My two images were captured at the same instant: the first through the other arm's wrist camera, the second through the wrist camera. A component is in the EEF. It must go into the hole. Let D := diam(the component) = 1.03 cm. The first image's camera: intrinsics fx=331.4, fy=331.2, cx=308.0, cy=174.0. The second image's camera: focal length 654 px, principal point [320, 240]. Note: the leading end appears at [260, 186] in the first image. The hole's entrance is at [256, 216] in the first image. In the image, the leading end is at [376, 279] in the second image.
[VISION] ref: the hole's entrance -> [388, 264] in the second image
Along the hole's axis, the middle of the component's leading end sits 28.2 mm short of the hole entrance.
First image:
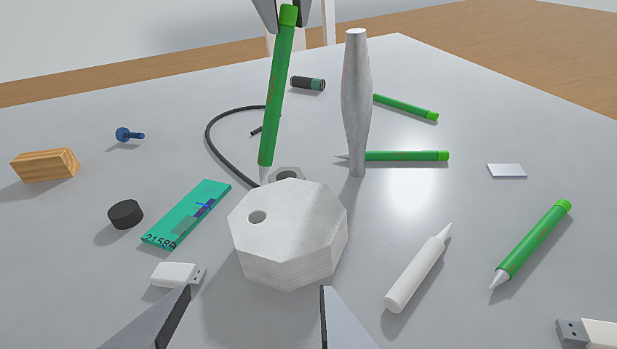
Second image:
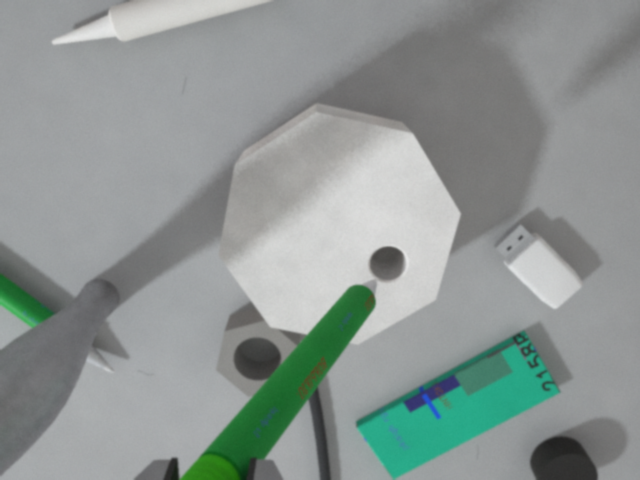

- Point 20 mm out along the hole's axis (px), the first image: [251, 196]
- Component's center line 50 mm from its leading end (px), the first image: [271, 117]
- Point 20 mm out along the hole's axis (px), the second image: [394, 283]
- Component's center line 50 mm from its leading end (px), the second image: [322, 346]
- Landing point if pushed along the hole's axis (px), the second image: [370, 252]
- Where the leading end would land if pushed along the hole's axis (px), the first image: [267, 215]

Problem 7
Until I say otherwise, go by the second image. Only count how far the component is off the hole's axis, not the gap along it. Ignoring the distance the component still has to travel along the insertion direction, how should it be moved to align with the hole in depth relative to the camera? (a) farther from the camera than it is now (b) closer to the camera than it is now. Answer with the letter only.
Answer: a

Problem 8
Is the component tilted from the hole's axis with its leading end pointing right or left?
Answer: Right

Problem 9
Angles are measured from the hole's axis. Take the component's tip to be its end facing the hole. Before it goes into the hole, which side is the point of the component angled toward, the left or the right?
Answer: It's angled toward the right.

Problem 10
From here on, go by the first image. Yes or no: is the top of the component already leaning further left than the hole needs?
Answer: no

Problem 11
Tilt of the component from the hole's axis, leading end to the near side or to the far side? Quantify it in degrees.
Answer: Near side, 8 deg

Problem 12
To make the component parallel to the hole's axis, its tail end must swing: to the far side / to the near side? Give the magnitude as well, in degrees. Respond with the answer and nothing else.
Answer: Near side, 8 deg
